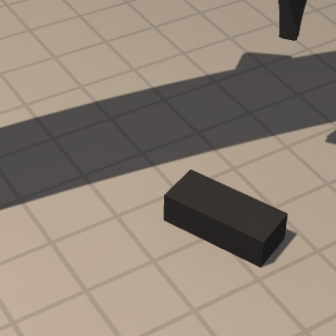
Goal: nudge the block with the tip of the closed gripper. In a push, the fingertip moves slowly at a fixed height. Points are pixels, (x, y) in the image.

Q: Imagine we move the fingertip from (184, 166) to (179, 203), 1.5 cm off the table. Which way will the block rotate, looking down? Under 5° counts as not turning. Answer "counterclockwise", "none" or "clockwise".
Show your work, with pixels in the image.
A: In the image, it goes mostly down.
The center of mass is at (224, 216).
The push's line passes left of the center of mass.
Pushing down, left of the center of mass, turns it counterclockwise.
Answer: counterclockwise
